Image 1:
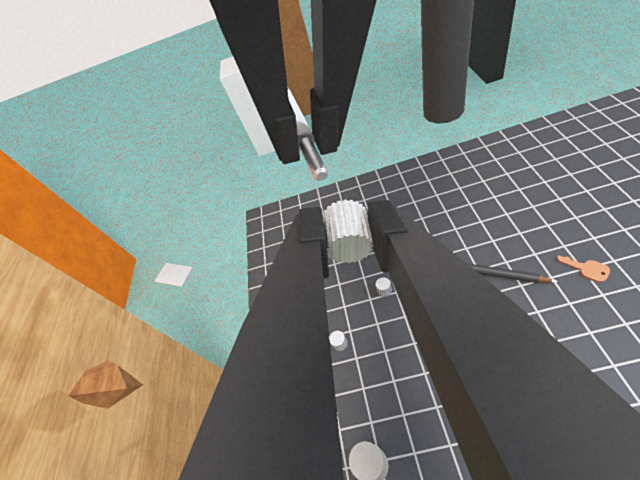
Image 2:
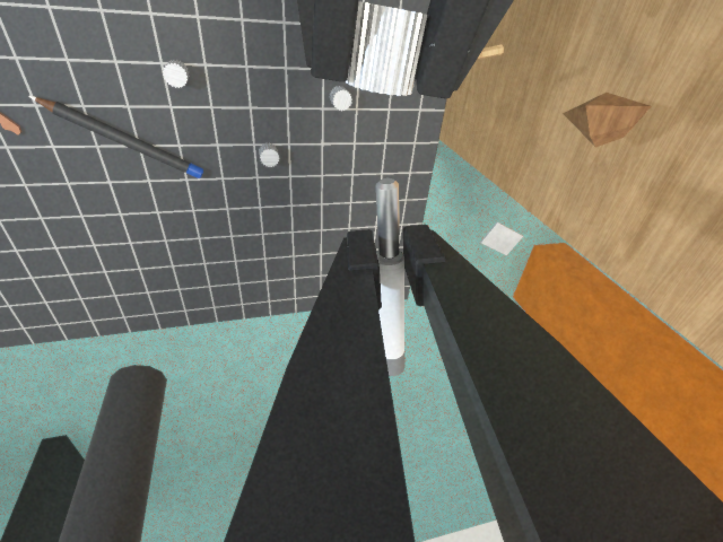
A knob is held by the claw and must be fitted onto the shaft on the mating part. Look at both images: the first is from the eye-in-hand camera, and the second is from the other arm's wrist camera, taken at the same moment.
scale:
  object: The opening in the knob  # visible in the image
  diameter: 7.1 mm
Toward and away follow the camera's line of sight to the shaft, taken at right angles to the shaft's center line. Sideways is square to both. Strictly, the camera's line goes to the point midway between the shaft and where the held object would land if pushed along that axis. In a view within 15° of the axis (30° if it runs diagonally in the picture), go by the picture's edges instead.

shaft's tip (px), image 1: (321, 176)
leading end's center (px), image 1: (344, 215)
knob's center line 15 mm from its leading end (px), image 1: (349, 246)
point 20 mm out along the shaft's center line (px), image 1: (336, 207)
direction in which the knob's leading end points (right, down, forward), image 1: [-0.08, -0.80, 0.60]
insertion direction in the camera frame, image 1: [-0.30, -0.74, 0.60]
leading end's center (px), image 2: (378, 87)
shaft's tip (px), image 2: (387, 181)
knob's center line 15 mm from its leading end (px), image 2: (390, 14)
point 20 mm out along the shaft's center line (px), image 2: (384, 107)
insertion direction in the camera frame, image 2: [0.07, 0.79, 0.61]
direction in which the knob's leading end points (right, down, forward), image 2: [-0.15, 0.80, 0.58]
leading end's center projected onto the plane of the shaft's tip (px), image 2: (382, 181)
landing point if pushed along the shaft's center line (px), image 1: (324, 175)
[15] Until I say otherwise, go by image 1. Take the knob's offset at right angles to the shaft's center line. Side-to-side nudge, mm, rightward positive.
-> -1.2 mm
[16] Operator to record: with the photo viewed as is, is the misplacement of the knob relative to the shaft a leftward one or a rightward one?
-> Rightward
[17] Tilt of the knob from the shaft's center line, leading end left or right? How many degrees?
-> right, 13°
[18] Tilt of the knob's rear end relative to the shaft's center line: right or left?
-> left
